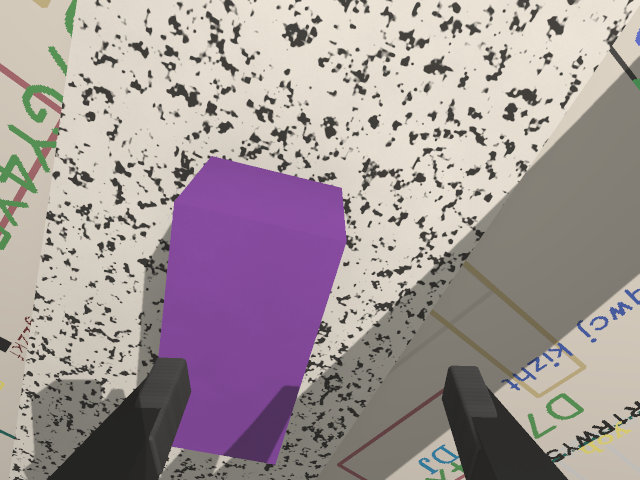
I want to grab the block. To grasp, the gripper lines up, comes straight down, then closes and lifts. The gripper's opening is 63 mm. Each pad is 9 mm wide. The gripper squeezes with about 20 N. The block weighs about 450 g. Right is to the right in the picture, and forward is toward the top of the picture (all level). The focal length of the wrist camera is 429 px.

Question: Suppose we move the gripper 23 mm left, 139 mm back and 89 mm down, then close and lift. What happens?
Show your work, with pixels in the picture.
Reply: Open fingertips: (227, 437) and (335, 440)
Their height above the table: 33 mm
Way in: clear.
Between the pads: nothing. They close 6 mm to the side of it.
Answer: The fingers miss it, and close on air.
